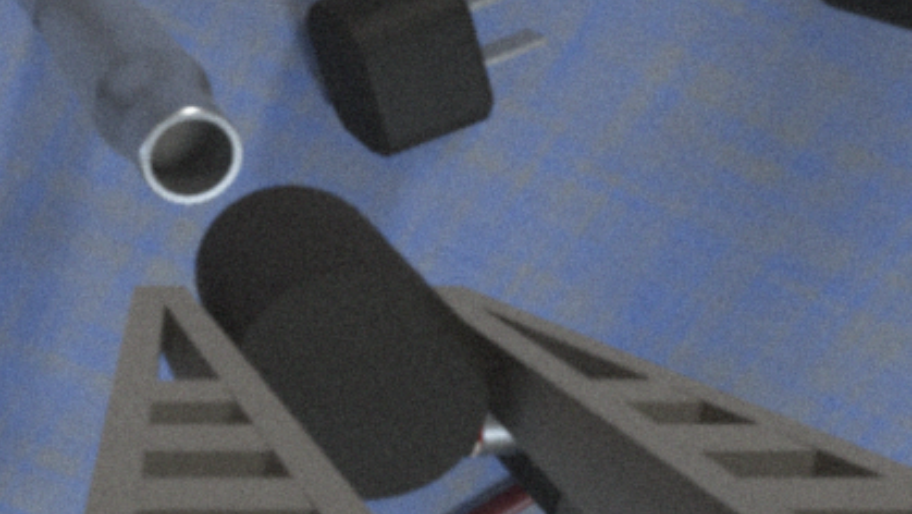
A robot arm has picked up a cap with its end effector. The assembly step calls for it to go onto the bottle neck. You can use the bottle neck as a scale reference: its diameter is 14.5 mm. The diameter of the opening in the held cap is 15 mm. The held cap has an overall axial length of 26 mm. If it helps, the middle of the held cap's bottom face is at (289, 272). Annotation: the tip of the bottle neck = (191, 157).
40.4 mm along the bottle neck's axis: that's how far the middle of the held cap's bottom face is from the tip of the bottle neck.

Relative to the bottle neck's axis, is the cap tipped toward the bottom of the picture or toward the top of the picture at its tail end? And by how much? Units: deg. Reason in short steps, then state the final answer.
Leading end at (289, 272)
20 mm back along its center line: (338, 354)
If it were straight, that would be at (380, 391)
The difference has a component of 32.4 px toward the top of the picture
At about 10.46 px/mm, that's 32.4 / 10.46 = 3.1 mm
Its tail end leans asin(3.1 / 20) = 9° that way, so its leading end points toward the bottom of the picture
Answer: up, 9°
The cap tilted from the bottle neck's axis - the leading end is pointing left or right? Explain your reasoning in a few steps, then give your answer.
Leading end at (289, 272)
20 mm back along its center line: (338, 354)
If it were straight, that would be at (380, 391)
The difference has a component of 44.5 px left
At about 11.95 px/mm, that's 44.5 / 11.95 = 3.7 mm
Its tail end leans asin(3.7 / 20) = 11° that way, so its leading end points right
Answer: right
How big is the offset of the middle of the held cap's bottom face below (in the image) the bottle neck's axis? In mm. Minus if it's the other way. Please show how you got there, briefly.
Leading end at (289, 272), bottle neck at (191, 157)
Gap along the axis ≈ 40.4 mm
Pushed straight on, it lands at (177, 128)
Its miss has a component of 29.9 px toward the top of the picture
Scale that way ≈ 6.72 px/mm
Offset = 29.9 / 6.72 = 4.4 mm
Answer: -4.4
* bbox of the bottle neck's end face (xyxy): [140, 109, 243, 204]
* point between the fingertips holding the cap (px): (296, 305)
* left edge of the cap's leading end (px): (194, 267)
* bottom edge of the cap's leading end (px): (280, 359)
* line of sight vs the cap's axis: 22°
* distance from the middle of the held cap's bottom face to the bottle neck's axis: 5.1 mm
